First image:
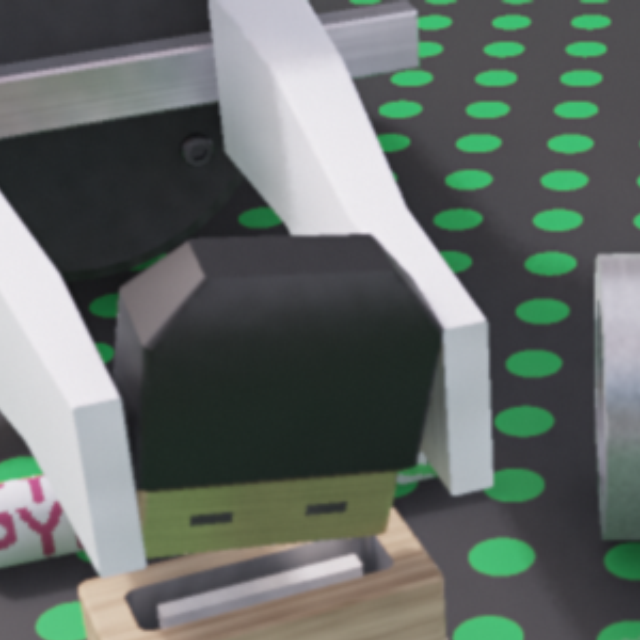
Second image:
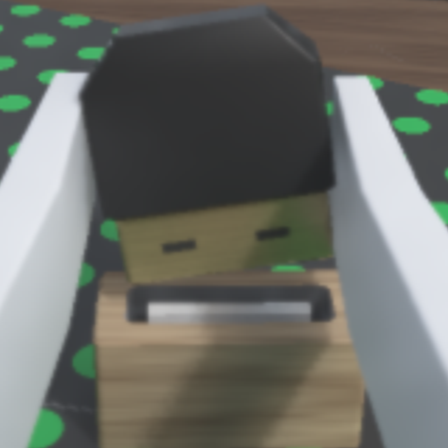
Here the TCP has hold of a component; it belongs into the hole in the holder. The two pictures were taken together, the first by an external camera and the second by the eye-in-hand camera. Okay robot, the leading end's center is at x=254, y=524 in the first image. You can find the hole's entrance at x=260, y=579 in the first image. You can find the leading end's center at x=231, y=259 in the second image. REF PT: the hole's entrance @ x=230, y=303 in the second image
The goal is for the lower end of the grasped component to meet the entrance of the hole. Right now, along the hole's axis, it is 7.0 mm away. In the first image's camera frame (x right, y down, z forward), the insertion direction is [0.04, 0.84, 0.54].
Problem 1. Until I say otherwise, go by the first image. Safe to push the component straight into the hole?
No. Tilt the component's top 11° left and 7° away from the camera, pivoting on its leading end. Then push it straight in.
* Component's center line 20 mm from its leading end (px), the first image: x=276, y=363
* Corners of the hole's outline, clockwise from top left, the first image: x=120, y=591, x=370, y=527, x=398, y=566, x=141, y=634
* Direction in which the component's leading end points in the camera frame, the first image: [-0.17, 0.77, 0.61]
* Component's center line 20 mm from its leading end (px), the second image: x=207, y=114
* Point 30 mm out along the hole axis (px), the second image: x=234, y=101
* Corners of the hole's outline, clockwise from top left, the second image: x=127, y=286, x=329, y=284, x=337, y=322, x=124, y=323
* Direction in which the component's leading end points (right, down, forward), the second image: [0.15, 0.94, 0.31]
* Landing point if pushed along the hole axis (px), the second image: x=229, y=302
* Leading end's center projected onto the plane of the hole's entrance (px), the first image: x=260, y=580

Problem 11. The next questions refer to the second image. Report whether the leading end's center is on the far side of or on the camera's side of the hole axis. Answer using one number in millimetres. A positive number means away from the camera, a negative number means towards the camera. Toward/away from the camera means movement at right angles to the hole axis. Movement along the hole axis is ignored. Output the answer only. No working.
0.2
